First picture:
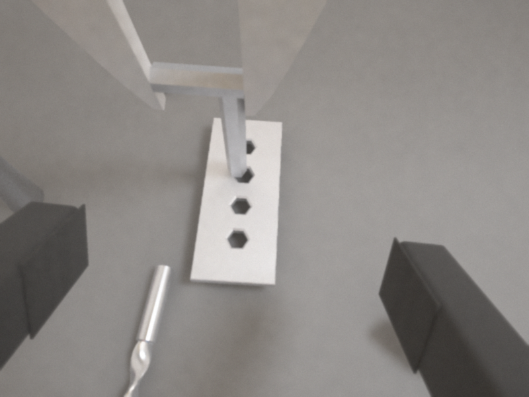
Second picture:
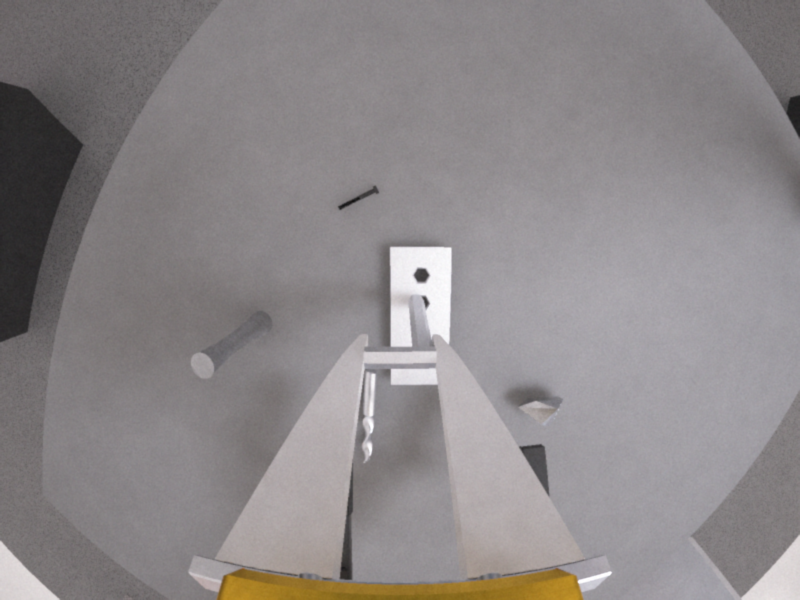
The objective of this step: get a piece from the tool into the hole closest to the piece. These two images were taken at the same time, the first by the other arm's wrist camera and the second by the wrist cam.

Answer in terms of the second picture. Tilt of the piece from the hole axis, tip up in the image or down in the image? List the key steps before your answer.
Tip at [415, 300]
50 mm back along its center line: [420, 335]
If it were straight, that would be at [420, 321]
The difference has a component of 14.5 px down in the image
At about 2.01 px/mm, that's 14.5 / 2.01 = 7.2 mm
Its back end leans asin(7.2 / 50) = 8° that way, so its tip points up in the image
Answer: Up
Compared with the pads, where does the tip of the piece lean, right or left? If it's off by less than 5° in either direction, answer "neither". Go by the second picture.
neither
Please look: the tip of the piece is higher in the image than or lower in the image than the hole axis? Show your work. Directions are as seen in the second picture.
Tip at [415, 300], hole at [421, 303]
Gap along the axis ≈ 0.7 mm
Pushed straight in, it lands at [415, 300]
Its miss has a component of 3.2 px up in the image
Scale that way ≈ 1.6 px/mm
Offset = 3.2 / 1.6 = 2.0 mm
Answer: Higher
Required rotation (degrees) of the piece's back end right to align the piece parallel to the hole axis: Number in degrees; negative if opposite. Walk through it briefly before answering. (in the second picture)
Tip at [415, 300]
50 mm back along its center line: [420, 335]
If it were straight, that would be at [420, 321]
The difference has a component of 0.8 px right
At about 2.09 px/mm, that's 0.8 / 2.09 = 0.4 mm
Its back end leans asin(0.4 / 50) = 0° that way
Answer: 0
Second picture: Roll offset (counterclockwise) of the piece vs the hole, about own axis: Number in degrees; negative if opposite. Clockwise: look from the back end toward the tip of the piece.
0
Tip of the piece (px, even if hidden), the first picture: [237, 169]
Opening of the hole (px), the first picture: [243, 174]
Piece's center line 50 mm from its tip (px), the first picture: [233, 117]
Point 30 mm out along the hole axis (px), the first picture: [242, 138]
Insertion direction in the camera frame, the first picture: [-0.03, 0.46, 0.89]
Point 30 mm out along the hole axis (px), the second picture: [424, 314]
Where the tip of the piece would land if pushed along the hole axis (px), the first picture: [237, 170]
